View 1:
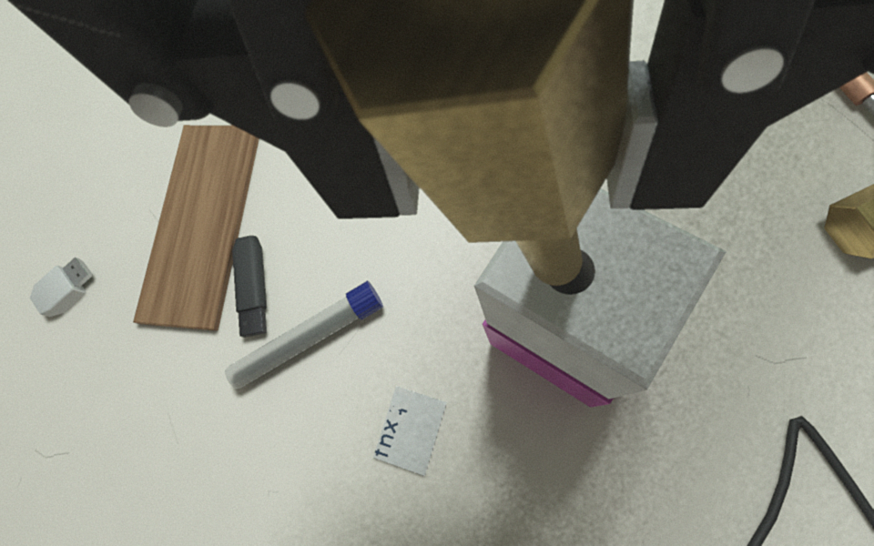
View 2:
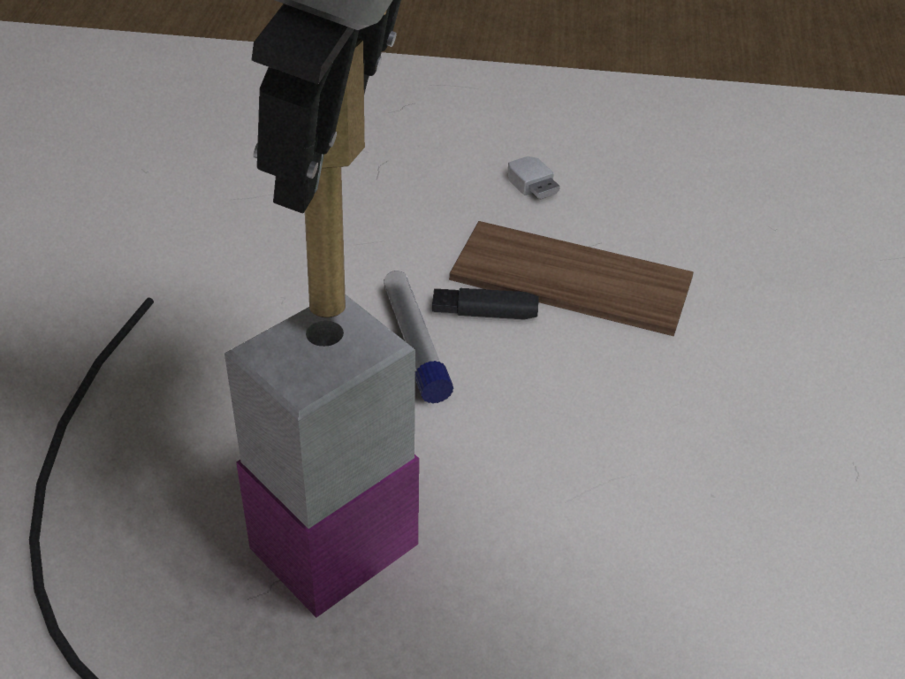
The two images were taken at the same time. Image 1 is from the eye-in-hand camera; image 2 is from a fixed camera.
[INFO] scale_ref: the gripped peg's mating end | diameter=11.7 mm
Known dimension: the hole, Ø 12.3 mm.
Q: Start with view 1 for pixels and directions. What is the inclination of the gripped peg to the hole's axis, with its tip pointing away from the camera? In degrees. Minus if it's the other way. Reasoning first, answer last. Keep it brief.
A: Tip at x=556, y=262
50 mm back along its center line: x=525, y=177
If it were straight, that would be at x=580, y=160
The difference has a component of 26.7 px towards the camera
At about 6.4 px/mm, that's 26.7 / 6.4 = 4.2 mm
Its back end leans asin(4.2 / 50) = 5° that way, so its tip points away from the camera
Final answer: 5
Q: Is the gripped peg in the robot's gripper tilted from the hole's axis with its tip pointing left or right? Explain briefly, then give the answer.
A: Tip at x=556, y=262
50 mm back along its center line: x=525, y=177
If it were straight, that would be at x=580, y=160
The difference has a component of 47.4 px left
At about 7.03 px/mm, that's 47.4 / 7.03 = 6.7 mm
Its back end leans asin(6.7 / 50) = 8° that way, so its tip points right
Final answer: right
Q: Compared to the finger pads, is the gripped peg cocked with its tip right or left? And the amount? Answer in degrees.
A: 9° right
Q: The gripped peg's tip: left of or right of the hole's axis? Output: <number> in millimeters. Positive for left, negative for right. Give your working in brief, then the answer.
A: Tip at x=556, y=262, hole at x=569, y=270
Gap along the axis ≈ 7.4 mm
Pushed straight in, it lands at x=554, y=270
Its miss has a component of 14.4 px left
Scale that way ≈ 4.14 px/mm
Offset = 14.4 / 4.14 = 3.5 mm
Final answer: 3.5
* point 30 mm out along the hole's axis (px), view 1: x=583, y=227
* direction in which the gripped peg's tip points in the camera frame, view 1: [0.30, 0.22, 0.93]
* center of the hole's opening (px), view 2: x=324, y=333
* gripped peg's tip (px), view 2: x=327, y=309
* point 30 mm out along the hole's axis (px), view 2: x=320, y=262
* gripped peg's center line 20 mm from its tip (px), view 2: x=325, y=256
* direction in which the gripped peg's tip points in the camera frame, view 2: [-0.02, 0.82, 0.57]
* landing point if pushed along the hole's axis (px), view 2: x=328, y=326
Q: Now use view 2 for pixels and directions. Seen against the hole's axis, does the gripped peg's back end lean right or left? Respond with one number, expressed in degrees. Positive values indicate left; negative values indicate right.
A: -1
